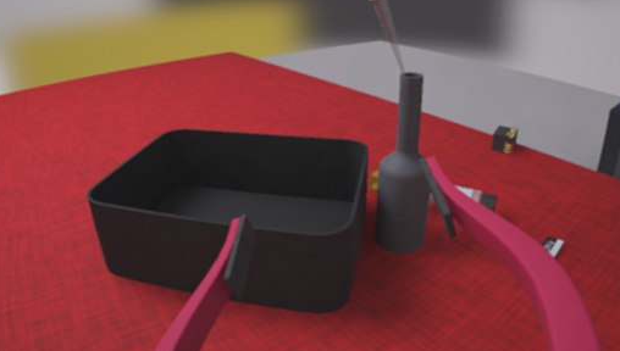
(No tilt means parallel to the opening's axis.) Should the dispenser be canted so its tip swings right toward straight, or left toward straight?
Left
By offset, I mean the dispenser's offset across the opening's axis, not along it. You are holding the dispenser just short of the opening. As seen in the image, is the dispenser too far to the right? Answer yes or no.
No
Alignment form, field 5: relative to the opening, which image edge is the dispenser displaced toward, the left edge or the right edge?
Left edge
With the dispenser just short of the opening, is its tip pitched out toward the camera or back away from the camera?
Back away from the camera
